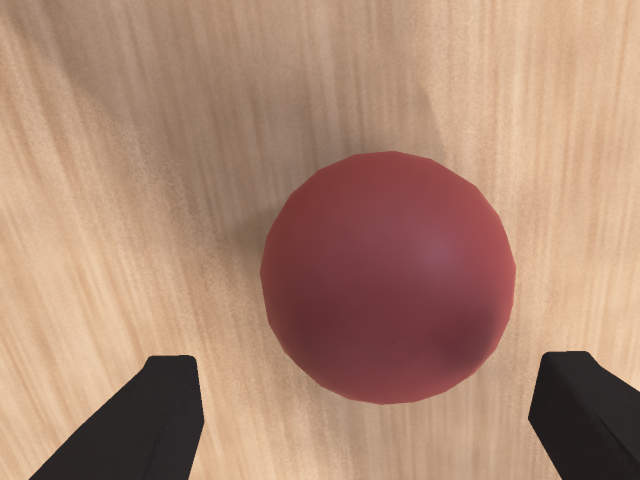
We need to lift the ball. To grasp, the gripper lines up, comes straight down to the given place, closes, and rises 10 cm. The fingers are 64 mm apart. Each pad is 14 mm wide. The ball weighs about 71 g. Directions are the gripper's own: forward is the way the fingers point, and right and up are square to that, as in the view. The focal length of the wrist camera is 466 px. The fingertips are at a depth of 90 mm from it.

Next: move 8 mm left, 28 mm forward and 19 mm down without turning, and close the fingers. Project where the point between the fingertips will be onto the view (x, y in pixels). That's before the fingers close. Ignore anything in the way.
(324, 371)

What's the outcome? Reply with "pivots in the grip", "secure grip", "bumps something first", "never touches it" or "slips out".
bumps something first

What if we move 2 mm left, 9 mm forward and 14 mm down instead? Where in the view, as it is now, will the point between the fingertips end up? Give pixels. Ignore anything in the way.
(353, 410)

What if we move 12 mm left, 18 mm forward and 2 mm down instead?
(306, 341)
